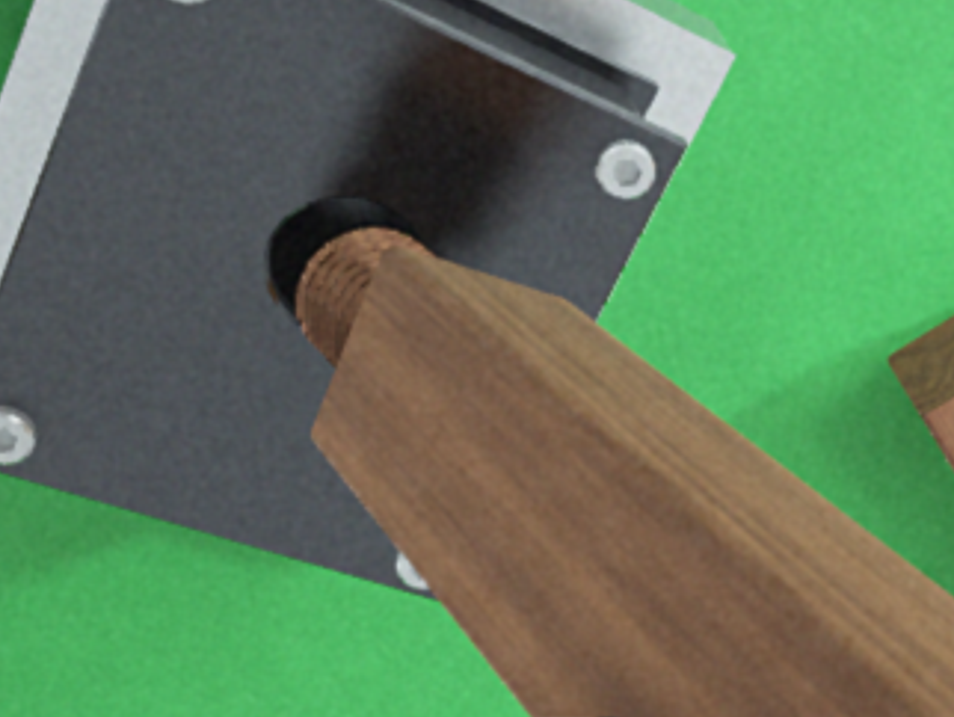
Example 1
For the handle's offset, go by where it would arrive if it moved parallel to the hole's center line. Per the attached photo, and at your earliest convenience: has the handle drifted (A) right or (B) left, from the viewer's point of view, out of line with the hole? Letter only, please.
A
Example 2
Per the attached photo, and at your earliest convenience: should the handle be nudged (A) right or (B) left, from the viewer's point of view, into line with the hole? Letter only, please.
B
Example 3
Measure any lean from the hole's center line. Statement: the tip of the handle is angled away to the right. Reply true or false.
false
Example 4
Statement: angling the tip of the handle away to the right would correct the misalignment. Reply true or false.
true
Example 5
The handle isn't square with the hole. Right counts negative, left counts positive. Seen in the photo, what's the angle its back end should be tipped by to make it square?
18.4°
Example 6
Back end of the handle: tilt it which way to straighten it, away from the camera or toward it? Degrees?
Away from the camera, 5.3°
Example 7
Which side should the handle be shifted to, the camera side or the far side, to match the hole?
The far side, 0.8 mm.
